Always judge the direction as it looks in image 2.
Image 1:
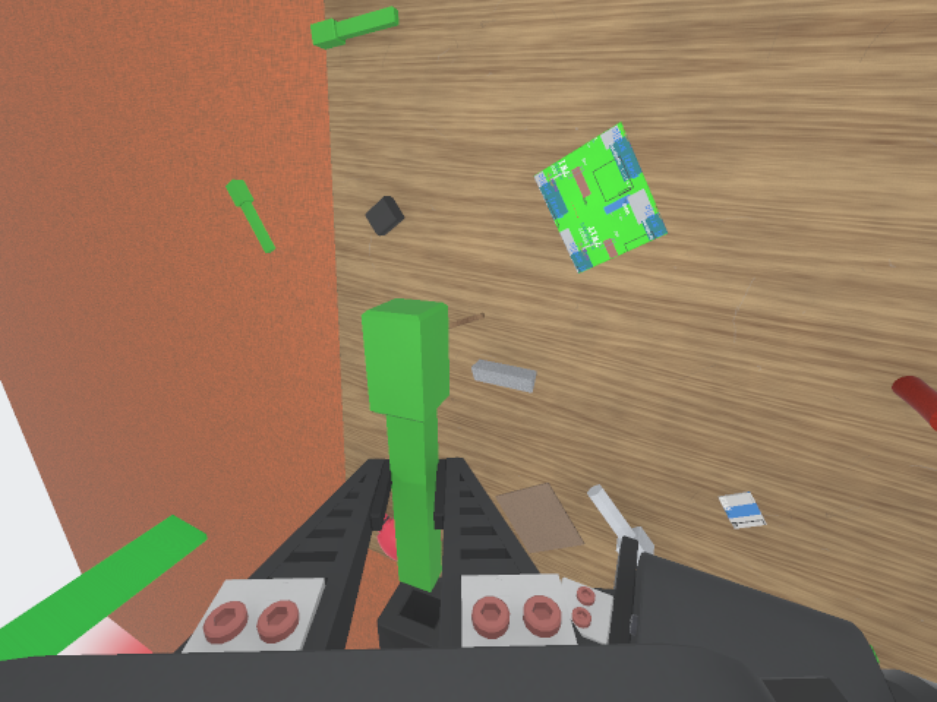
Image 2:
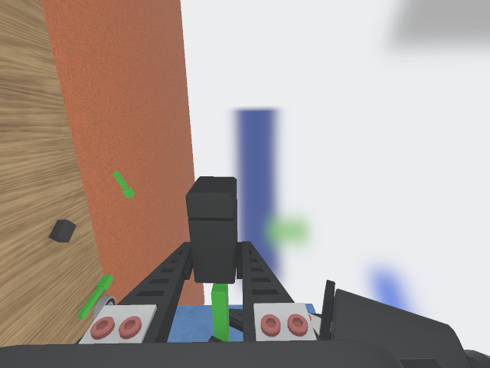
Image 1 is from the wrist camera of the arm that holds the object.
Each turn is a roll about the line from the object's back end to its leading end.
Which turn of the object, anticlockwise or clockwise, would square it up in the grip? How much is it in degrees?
Clockwise, 23°
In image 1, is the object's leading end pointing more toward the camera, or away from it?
Away
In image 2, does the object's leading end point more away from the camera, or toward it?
Toward
